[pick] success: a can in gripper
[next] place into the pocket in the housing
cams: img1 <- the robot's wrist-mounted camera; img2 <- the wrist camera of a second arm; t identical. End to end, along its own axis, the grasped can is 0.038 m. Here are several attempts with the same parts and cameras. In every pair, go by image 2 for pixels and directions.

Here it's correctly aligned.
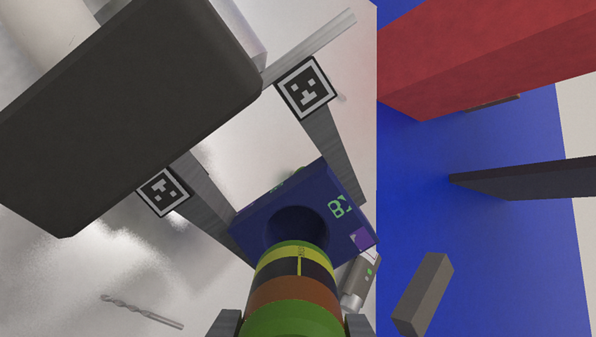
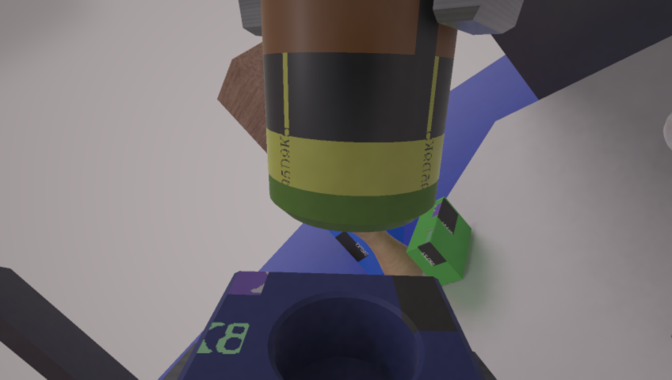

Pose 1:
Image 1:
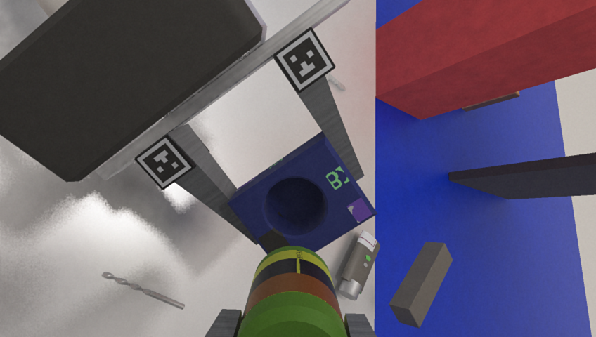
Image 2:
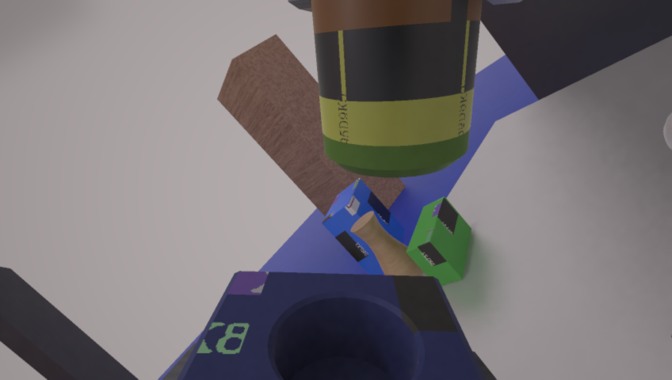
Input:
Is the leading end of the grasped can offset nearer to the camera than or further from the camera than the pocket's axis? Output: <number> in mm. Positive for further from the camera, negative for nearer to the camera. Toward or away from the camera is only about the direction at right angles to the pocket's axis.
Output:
11.6

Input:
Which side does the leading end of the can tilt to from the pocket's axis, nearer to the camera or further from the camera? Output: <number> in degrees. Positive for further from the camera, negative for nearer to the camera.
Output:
6

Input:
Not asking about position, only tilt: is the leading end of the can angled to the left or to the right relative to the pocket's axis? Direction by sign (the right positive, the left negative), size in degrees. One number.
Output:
5

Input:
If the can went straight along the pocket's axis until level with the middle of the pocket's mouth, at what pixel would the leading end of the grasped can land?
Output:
(382, 300)

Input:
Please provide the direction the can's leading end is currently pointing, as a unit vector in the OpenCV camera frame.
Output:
[0.07, 0.91, 0.40]

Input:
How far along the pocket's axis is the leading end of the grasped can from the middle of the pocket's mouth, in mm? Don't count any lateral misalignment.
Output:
31.3 mm

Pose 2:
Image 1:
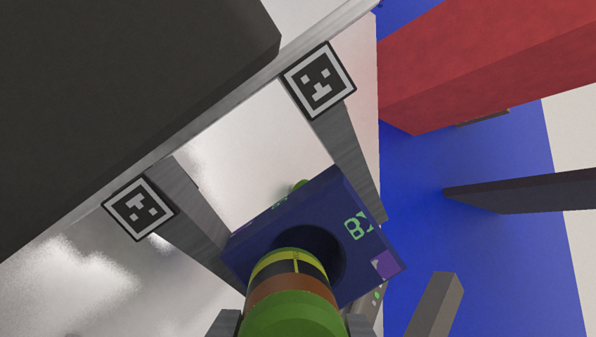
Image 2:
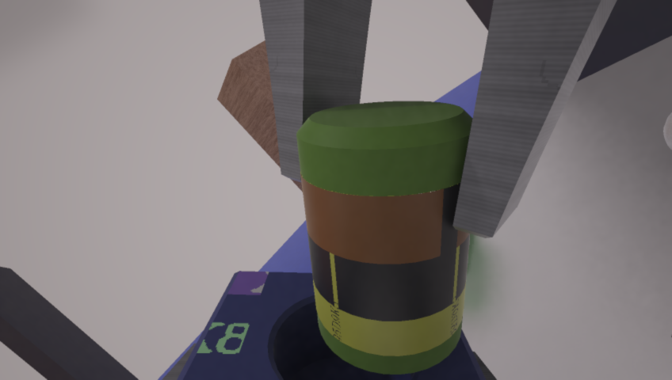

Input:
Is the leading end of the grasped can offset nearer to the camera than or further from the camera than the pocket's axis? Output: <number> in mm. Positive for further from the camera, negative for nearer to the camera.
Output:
2.0

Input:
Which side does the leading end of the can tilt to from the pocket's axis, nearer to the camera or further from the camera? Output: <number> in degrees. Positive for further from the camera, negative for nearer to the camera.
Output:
4

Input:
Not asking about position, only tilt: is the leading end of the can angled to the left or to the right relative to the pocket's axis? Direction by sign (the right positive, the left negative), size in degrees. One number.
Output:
5

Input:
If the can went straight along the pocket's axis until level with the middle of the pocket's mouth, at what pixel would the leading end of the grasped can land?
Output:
(386, 334)

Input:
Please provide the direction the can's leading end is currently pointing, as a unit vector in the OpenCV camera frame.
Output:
[0.07, 0.93, 0.37]

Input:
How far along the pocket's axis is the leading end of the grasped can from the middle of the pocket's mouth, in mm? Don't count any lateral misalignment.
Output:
2.9 mm
